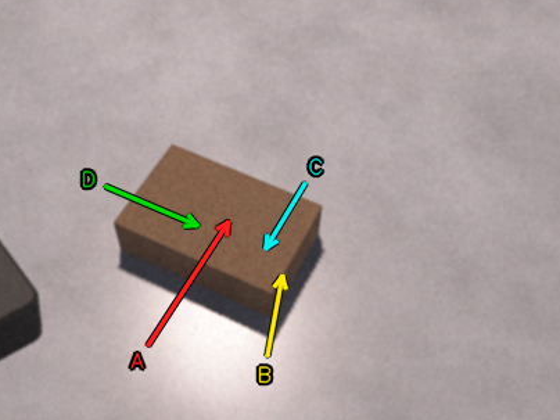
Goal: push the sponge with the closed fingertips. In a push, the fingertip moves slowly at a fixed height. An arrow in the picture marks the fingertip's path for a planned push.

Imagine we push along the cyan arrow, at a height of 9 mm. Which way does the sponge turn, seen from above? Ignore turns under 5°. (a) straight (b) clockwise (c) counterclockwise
b
